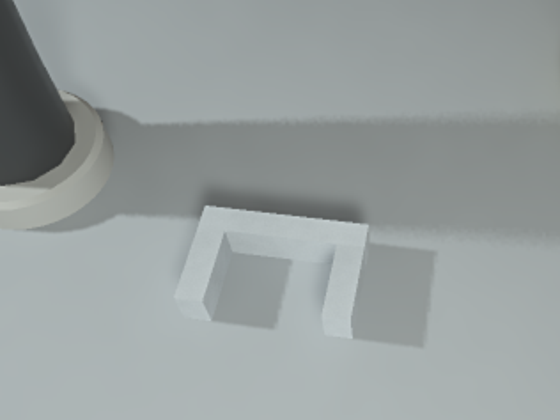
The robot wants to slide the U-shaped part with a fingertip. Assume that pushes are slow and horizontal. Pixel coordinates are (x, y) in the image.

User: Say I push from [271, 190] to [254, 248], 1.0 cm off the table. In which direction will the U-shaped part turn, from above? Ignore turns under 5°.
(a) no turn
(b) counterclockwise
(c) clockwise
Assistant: b
